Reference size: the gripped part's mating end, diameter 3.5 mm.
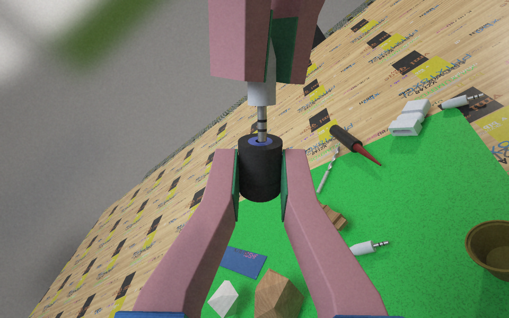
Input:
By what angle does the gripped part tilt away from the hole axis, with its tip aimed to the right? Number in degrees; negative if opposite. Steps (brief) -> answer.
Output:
Tip at [262, 141]
20 mm back along its center line: [261, 87]
If it were straight, that would be at [262, 88]
The difference has a component of 1.2 px to the left
At about 2.85 px/mm, that's 1.2 / 2.85 = 0.4 mm
Its back end leans asin(0.4 / 20) = 1° that way, so its tip points to the right
Answer: 1
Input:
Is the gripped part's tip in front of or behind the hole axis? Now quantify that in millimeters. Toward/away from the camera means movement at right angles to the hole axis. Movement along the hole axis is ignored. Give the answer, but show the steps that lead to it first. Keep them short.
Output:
Tip at [262, 141], hole at [260, 141]
Gap along the axis ≈ 1.1 mm
Pushed straight in, it lands at [262, 144]
Its miss has a component of 3.5 px toward the viewer
Scale that way ≈ 1.01 px/mm
Offset = 3.5 / 1.01 = 3.5 mm
Answer: in front, 3.5 mm
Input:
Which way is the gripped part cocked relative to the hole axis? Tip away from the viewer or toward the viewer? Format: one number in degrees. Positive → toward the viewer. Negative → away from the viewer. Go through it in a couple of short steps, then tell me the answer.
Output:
If it were straight, the gripped part would be seen about 67° from end-on
It's seen about 76° from end-on
Its back end leans 76 - 67 = 9° away from the viewer, so its tip points toward the viewer
Answer: 9
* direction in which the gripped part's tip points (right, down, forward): [0.02, 0.95, 0.30]
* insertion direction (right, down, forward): [0.00, 0.90, 0.44]
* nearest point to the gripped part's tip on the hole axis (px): [260, 138]
